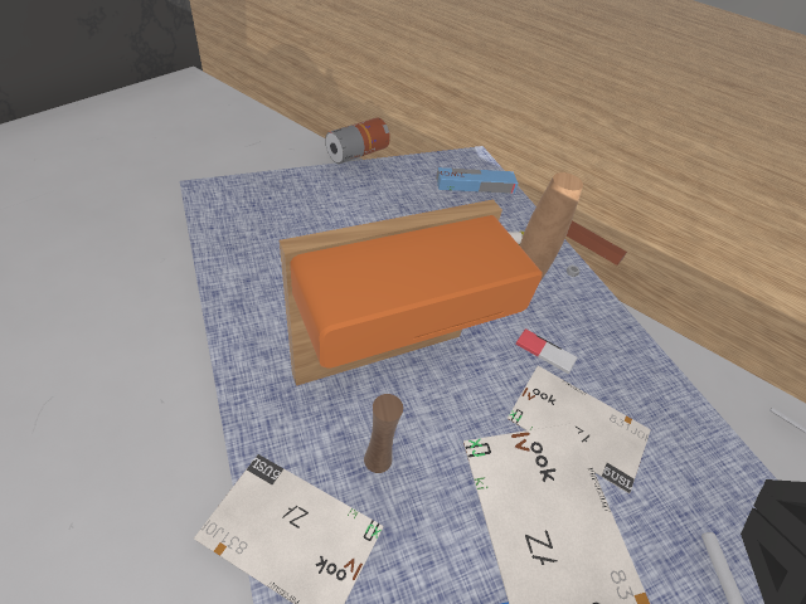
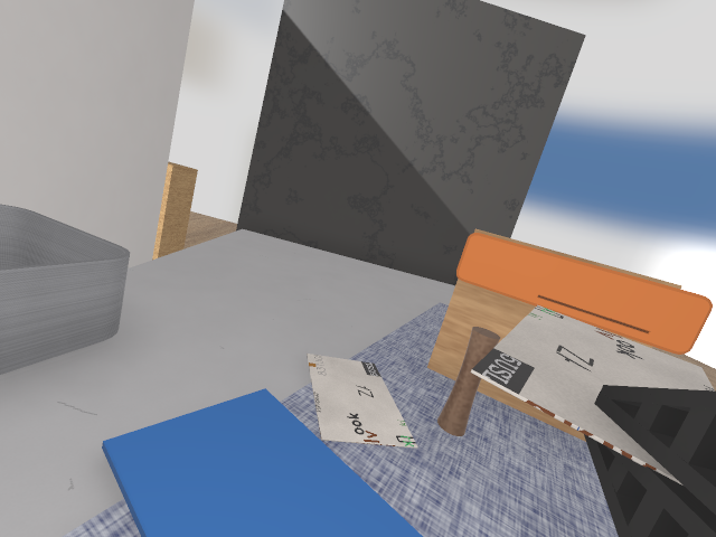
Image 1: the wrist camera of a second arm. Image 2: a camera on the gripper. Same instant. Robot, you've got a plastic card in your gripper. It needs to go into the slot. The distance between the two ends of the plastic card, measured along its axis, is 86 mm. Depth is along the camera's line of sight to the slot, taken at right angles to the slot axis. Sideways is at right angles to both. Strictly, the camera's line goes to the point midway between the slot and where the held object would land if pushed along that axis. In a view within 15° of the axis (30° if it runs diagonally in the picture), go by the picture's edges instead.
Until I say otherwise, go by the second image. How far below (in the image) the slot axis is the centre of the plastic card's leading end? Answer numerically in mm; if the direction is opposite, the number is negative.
-3.7
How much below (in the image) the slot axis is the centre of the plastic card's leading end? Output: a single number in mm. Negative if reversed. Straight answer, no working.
-3.7
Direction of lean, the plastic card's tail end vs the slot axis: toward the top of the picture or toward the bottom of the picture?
Down
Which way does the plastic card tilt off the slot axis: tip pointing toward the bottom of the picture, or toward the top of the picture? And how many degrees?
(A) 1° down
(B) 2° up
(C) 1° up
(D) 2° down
B
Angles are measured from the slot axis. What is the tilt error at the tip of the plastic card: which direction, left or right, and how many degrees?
Right, 13°
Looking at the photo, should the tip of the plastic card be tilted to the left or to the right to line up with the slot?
To the left.
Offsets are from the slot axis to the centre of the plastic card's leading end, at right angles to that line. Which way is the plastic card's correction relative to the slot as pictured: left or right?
Right
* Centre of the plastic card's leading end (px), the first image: (519, 431)
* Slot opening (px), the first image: (460, 324)
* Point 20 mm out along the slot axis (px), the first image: (479, 354)
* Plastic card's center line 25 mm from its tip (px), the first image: (540, 489)
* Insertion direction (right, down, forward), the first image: [-0.41, -0.71, 0.57]
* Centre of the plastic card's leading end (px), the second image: (609, 333)
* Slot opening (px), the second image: (590, 313)
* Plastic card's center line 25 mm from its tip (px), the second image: (608, 351)
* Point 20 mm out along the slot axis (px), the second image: (598, 320)
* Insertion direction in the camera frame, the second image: [0.44, -0.06, 0.90]
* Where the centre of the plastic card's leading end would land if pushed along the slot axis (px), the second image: (581, 306)
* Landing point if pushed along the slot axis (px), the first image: (452, 324)
